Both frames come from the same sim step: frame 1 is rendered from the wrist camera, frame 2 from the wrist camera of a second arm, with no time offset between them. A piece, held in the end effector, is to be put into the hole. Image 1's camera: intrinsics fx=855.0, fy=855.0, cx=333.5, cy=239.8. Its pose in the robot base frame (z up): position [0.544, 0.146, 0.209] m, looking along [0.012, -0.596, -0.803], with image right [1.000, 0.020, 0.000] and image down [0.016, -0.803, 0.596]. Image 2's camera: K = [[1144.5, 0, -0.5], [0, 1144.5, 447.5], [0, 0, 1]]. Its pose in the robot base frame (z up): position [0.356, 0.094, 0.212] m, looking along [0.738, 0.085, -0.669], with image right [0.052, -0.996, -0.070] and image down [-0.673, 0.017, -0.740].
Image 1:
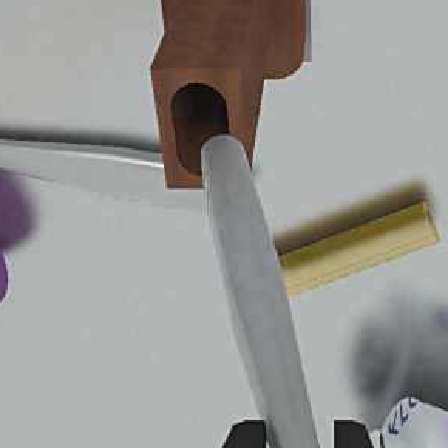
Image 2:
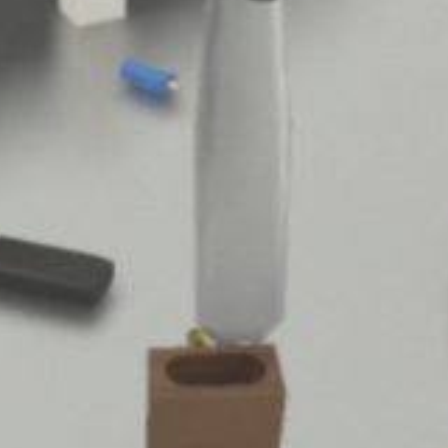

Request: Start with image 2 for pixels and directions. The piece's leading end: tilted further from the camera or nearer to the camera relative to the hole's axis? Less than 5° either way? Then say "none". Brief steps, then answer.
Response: If it were straight, the piece would be seen about 53° from end-on
It's seen about 66° from end-on
Its rear end leans 66 - 53 = 13° further from the camera, so its leading end points nearer to the camera
Answer: nearer

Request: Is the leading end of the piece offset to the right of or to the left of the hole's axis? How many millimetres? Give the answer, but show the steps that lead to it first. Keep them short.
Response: Leading end at (239, 338), hole at (215, 369)
Gap along the axis ≈ 4.2 mm
Pushed straight in, it lands at (237, 356)
Its miss has a component of 21.2 px to the right
Scale that way ≈ 5.52 px/mm
Offset = 21.2 / 5.52 = 3.8 mm
Answer: right, 3.8 mm

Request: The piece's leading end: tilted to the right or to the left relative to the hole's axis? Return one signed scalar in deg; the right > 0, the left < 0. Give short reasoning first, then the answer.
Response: Leading end at (239, 338)
50 mm back along its center line: (243, 55)
If it were straight, that would be at (262, 77)
The difference has a component of 20.1 px to the left
At about 6.46 px/mm, that's 20.1 / 6.46 = 3.1 mm
Its rear end leans asin(3.1 / 50) = 4° that way, so its leading end points to the right
Answer: 4

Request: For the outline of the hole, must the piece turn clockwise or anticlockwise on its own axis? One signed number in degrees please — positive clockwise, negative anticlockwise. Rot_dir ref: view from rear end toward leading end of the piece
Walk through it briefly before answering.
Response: Across its leading end, its midline runs from (212, 340) to (266, 337)
Matched to the hole, that would run from (212, 340) to (266, 337)
So it's rolled about 0°
Answer: 0

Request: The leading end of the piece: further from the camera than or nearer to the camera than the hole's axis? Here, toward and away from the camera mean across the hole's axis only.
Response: further
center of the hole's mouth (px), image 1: (201, 131)
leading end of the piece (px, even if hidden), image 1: (221, 166)
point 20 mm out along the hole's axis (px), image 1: (185, 195)
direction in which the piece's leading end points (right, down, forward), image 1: [-0.23, -0.56, 0.80]
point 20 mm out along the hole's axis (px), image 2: (221, 278)
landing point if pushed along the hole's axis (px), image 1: (224, 153)

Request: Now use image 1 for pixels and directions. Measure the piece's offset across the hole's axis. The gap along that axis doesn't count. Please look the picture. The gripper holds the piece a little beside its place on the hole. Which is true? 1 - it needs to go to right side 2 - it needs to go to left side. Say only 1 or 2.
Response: 2
